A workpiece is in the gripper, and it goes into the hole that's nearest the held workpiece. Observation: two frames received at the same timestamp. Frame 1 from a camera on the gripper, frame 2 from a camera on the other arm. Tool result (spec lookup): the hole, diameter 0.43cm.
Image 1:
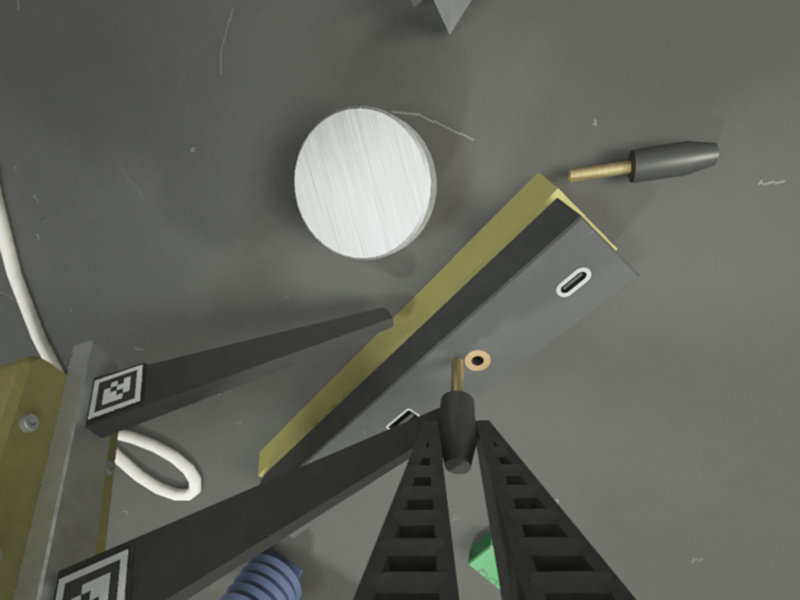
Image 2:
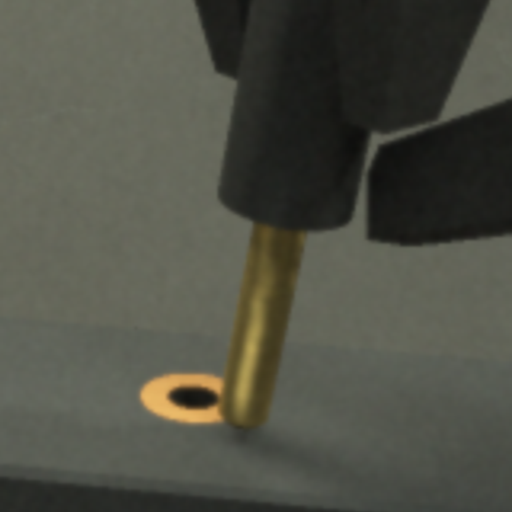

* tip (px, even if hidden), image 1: [457, 361]
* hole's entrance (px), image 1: [477, 360]
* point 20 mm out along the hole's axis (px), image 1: [486, 403]
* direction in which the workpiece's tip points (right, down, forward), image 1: [0.12, -0.54, 0.83]
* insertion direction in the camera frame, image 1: [0.06, -0.48, 0.88]
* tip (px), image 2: [241, 420]
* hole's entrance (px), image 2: [193, 398]
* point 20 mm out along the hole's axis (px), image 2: [210, 159]
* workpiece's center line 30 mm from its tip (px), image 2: [317, 40]
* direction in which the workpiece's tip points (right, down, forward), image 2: [-0.13, 0.84, 0.53]
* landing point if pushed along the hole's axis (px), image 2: [240, 436]
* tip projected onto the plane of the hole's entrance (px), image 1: [456, 358]

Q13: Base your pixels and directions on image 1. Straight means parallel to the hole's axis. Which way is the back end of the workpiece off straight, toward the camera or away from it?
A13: Away from the camera, by 3.3°.

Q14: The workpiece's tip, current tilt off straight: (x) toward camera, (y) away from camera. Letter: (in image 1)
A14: x

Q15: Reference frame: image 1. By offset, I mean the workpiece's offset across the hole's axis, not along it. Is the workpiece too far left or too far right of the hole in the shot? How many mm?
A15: Left, 7 mm

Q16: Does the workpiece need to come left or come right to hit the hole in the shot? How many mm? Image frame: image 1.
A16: Right, 7 mm

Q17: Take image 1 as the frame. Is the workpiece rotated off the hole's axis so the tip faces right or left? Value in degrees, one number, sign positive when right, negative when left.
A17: 4.7

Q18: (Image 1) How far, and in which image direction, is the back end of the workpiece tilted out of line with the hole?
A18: 4.7° to the left

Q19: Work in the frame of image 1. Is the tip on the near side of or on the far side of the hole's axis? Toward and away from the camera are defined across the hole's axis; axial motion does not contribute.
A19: near side

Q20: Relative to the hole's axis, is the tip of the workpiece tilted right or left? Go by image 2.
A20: left

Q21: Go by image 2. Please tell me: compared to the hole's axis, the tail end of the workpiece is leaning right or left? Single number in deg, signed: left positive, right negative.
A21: -5.7

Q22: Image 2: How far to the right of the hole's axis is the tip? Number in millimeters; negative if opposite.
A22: 4

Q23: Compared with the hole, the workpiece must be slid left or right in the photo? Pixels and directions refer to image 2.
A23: Left

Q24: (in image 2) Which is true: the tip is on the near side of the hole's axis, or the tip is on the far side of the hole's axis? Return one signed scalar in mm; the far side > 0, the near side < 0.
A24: -6

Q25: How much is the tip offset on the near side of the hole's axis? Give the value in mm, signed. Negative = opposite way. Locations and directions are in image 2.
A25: 6
